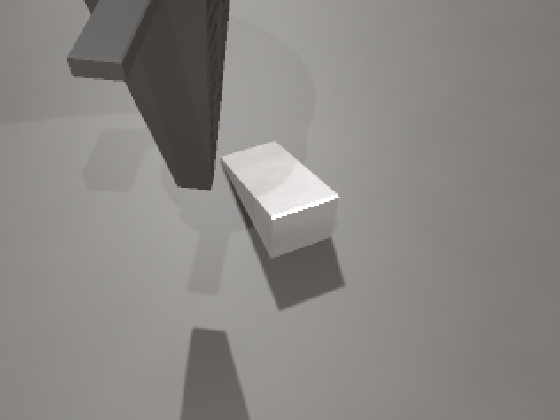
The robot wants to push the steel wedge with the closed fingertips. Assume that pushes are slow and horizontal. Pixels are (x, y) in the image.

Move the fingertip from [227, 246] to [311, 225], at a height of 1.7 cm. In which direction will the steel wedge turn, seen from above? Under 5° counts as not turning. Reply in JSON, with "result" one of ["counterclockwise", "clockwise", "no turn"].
{"result": "counterclockwise"}
